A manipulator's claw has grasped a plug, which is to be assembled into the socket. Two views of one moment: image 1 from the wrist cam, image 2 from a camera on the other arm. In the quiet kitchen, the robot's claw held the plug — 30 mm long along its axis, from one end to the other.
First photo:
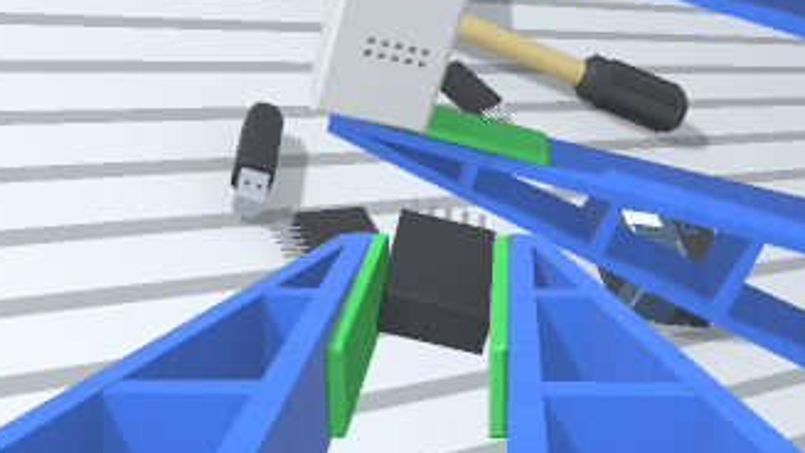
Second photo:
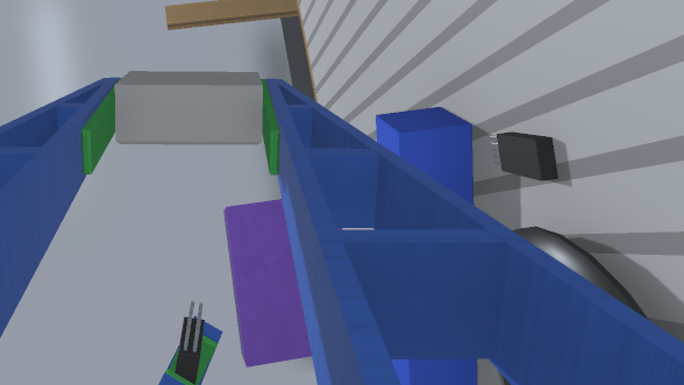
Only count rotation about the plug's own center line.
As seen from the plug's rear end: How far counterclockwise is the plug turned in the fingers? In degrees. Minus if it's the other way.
-15

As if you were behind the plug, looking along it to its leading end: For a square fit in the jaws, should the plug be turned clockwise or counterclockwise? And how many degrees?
counterclockwise, 15°

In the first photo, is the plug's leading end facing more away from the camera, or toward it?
away

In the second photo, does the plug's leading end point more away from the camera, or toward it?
toward
